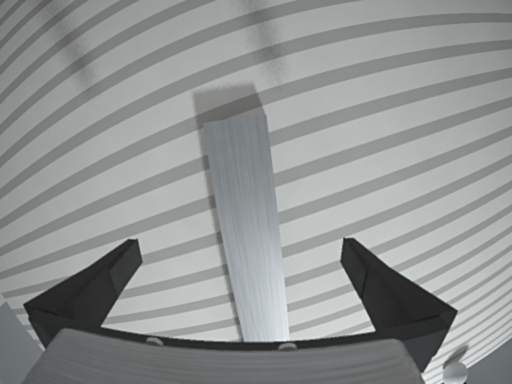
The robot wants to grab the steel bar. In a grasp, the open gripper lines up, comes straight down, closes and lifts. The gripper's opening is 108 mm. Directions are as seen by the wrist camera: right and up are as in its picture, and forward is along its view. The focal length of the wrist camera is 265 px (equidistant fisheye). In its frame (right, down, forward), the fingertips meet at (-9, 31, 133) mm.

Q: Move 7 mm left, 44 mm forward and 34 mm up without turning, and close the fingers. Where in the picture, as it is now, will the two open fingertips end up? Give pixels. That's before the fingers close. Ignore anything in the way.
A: (156, 189) and (312, 187)

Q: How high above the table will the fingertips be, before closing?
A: 6 mm

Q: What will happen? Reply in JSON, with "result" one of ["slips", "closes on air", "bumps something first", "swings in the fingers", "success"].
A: {"result": "swings in the fingers"}

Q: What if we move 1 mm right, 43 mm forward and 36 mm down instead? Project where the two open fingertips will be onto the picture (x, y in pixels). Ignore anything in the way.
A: (169, 286) and (321, 285)

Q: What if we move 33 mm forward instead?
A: (161, 240) and (325, 239)

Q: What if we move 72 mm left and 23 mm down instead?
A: (52, 275) and (205, 293)

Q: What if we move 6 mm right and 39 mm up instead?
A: (148, 178) and (352, 175)

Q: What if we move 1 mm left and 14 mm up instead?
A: (137, 224) and (340, 223)

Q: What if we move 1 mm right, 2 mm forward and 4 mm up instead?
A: (143, 243) and (341, 241)

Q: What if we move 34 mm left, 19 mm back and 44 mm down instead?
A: (84, 326) and (279, 345)

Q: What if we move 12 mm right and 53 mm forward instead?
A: (185, 236) and (334, 233)
